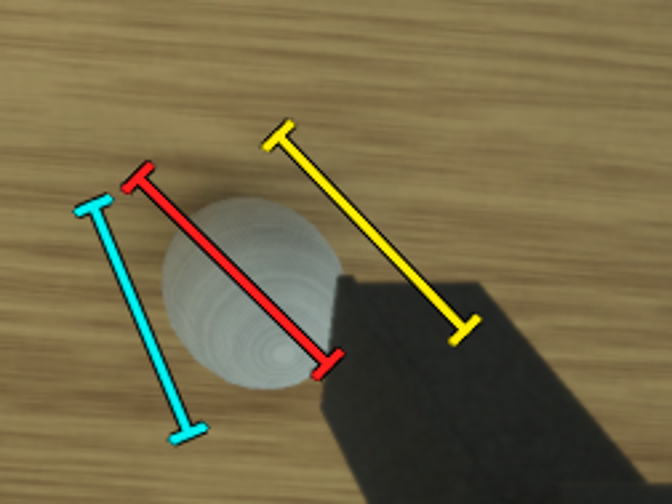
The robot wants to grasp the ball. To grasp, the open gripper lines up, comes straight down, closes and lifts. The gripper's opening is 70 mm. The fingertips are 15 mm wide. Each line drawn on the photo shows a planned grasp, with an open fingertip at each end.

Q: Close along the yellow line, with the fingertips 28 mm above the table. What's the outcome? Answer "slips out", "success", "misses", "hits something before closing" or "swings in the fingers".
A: misses
